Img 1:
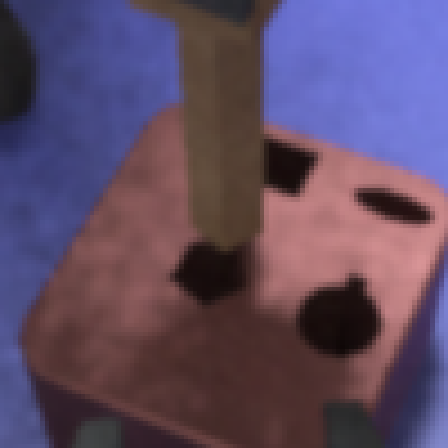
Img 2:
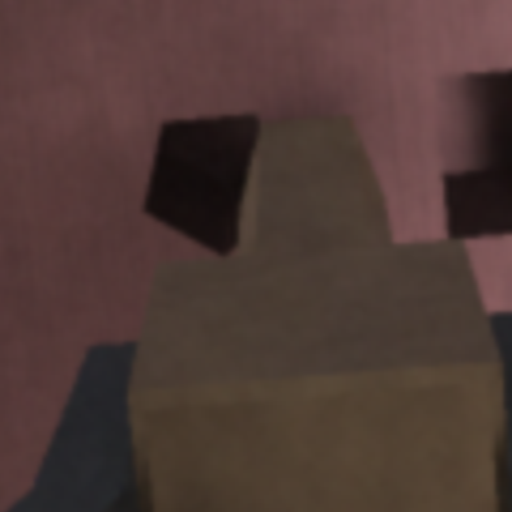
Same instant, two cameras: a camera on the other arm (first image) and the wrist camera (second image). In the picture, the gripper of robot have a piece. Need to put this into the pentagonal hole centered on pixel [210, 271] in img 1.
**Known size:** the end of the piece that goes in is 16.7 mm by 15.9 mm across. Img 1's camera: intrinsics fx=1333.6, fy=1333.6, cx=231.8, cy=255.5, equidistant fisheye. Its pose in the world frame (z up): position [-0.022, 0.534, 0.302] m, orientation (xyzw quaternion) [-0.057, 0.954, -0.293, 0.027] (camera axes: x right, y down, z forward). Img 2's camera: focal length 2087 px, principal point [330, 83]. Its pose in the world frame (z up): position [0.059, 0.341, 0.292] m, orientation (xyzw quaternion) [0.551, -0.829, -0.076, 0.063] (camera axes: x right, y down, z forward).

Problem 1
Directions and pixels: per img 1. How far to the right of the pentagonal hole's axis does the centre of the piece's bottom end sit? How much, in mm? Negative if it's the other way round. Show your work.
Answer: Tip at [228, 219], pentagonal hole at [210, 271]
Gap along the axis ≈ 5.4 mm
Pushed straight in, it lands at [229, 233]
Its miss has a component of 20.8 px right
Scale that way ≈ 4.4 px/mm
Offset = 20.8 / 4.4 = 4.7 mm
Answer: 4.7
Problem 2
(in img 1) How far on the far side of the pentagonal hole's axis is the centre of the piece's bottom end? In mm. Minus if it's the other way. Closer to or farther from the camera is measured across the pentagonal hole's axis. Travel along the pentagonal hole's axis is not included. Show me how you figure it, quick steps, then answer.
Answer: Img 1: tip at [228, 219], pentagonal hole at [210, 271]
Img 2: tip at [311, 178], pentagonal hole at [215, 180]
Let g be the gap along the axis, d the offset away from img 1's camera, and s the offset to the right in img 1
s ≈ 4.7 mm
In img 1 it looks 11.5 mm out along the axis: 0.55 g + 0.83 d - 0.01 s = 11.5
In img 2 it looks -1.7 mm out along the axis: 0.24 g - 0.63 d + 0.74 s = -1.7
Solving: g = 5.5 mm, d = 10.3 mm
Answer: 10.3
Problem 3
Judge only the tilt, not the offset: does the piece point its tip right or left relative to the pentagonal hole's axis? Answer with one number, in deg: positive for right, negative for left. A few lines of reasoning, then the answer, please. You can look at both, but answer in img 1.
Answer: Tip at [228, 219]
50 mm back along its center line: [223, 71]
If it were straight, that would be at [223, 71]
The difference has a component of 0.0 px right
At about 5.1 px/mm, that's 0.0 / 5.1 = 0.0 mm
Its back end leans asin(0.0 / 50) = 0° that way
Answer: 0
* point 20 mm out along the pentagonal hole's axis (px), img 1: [207, 219]
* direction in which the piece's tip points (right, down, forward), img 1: [0.02, 0.56, 0.83]
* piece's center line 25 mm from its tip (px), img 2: [313, 235]
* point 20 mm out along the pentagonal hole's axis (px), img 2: [209, 224]
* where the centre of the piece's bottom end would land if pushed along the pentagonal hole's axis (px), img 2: [310, 167]
